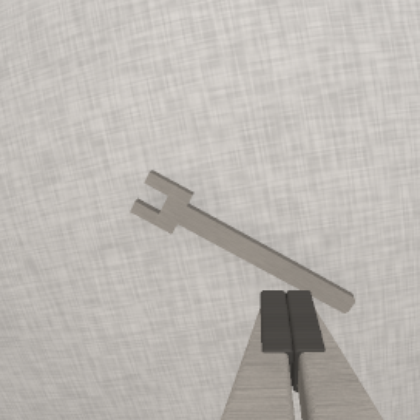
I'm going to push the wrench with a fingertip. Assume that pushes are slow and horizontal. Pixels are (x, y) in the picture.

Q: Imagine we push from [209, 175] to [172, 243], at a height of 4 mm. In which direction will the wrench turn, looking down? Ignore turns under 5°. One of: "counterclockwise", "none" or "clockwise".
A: counterclockwise
